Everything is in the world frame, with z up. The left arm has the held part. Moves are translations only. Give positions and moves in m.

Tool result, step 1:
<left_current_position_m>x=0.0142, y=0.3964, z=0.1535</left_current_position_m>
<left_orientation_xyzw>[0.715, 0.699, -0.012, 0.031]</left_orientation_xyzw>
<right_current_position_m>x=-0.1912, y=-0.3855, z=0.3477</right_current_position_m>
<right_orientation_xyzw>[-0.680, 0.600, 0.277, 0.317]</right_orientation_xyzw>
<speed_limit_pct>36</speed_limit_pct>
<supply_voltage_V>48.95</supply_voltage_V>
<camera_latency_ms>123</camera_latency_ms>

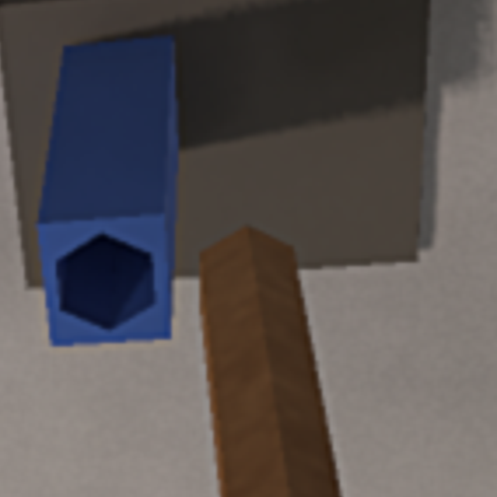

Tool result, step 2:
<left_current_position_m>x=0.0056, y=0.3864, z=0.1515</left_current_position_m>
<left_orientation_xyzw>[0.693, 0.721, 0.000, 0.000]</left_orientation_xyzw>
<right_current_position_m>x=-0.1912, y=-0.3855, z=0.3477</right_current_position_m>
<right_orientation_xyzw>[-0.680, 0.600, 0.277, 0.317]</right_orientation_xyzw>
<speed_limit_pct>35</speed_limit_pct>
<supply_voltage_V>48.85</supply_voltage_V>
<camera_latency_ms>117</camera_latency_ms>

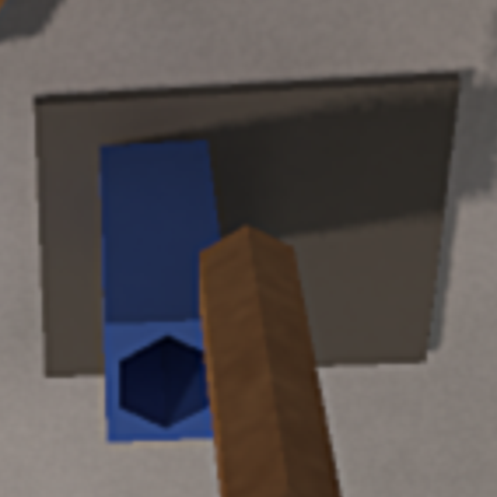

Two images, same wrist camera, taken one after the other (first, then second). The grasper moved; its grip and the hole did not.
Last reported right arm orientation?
[-0.680, 0.600, 0.277, 0.317]
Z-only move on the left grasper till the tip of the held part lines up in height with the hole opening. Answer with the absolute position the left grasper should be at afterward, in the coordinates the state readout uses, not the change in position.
x=0.0056, y=0.3864, z=0.1514
